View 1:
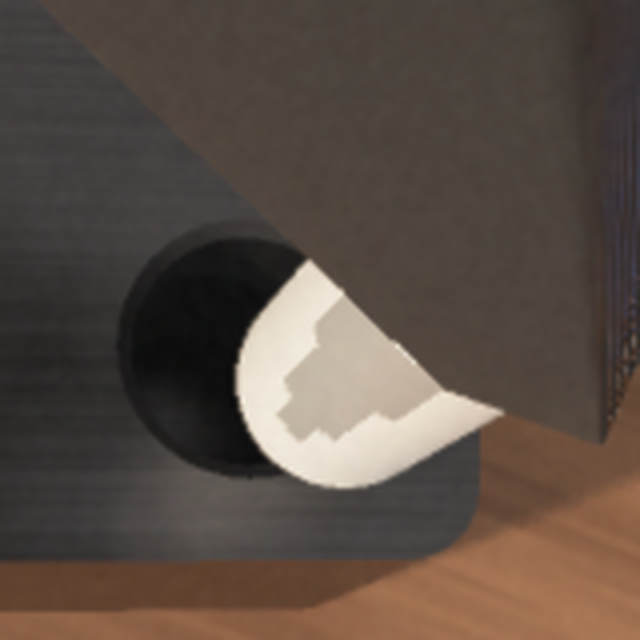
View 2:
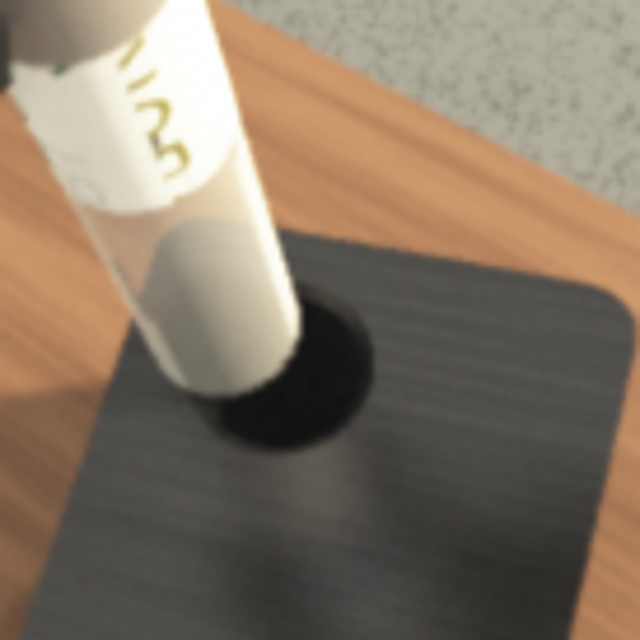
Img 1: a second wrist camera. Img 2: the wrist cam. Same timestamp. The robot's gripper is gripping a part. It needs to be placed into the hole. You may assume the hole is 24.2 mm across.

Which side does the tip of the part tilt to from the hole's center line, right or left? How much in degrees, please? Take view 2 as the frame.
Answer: 0 deg
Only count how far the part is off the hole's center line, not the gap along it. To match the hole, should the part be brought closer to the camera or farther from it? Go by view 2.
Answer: Closer
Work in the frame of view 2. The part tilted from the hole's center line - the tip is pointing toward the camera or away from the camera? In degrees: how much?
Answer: toward, 1 deg
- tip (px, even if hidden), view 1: (340, 383)
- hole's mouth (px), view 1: (249, 346)
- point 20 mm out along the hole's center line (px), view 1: (285, 303)
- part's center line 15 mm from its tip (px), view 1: (374, 356)
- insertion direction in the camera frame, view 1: [-0.35, 0.02, 0.94]
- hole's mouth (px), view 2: (279, 366)
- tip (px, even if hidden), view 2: (224, 329)
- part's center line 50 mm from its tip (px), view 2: (150, 154)
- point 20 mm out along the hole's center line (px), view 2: (258, 309)
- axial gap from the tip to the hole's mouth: 0 mm
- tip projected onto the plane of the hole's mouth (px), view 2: (225, 330)
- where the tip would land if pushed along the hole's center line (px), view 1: (340, 384)
